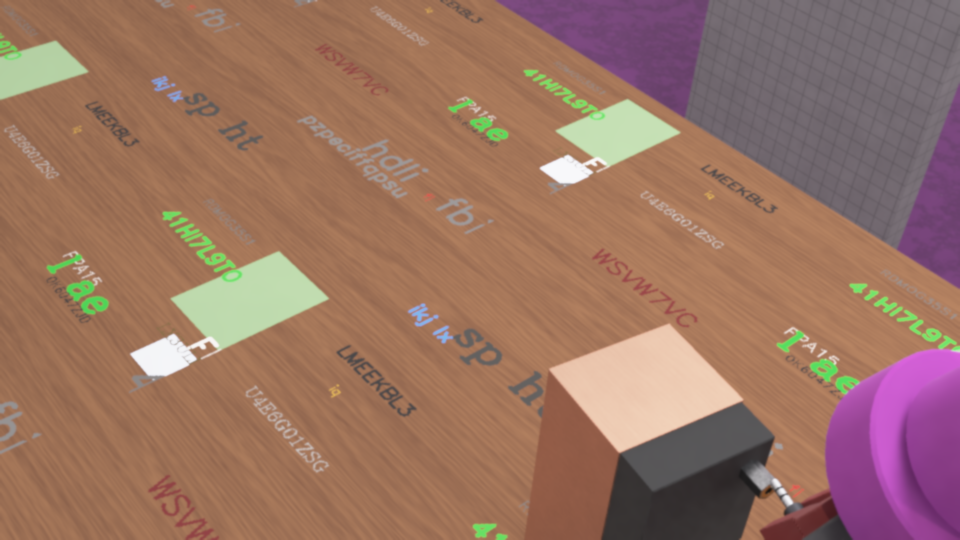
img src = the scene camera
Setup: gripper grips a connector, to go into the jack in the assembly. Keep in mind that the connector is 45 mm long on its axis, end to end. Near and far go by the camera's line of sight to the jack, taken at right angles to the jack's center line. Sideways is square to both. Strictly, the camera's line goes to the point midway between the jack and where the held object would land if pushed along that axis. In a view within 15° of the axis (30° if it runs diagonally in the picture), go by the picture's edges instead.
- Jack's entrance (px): (768, 490)
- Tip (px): (772, 481)
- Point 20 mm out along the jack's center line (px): (803, 528)
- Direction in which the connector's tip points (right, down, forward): [-0.35, -0.63, 0.70]
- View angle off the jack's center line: 66.8°
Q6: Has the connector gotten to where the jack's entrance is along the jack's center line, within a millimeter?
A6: Yes
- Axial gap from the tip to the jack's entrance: 0 mm
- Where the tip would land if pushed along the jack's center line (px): (772, 480)
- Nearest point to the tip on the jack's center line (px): (769, 491)
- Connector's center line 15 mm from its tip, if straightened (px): (799, 509)
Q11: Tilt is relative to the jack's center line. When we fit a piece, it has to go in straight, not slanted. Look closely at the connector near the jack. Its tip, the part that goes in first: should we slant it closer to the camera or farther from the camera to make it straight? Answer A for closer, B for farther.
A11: A
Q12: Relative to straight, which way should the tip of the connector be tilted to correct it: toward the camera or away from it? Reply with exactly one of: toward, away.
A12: toward
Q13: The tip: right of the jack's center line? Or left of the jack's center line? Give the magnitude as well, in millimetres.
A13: Right, 4 mm
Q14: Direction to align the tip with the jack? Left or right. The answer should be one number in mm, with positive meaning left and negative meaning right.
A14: 4
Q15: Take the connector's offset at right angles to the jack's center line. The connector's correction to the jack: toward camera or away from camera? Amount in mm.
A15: Away from camera, 5 mm.
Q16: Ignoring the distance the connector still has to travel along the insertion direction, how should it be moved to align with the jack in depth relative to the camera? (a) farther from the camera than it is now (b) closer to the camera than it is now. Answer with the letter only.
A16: a
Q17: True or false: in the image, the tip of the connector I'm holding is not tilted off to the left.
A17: True
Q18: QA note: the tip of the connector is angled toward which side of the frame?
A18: Right
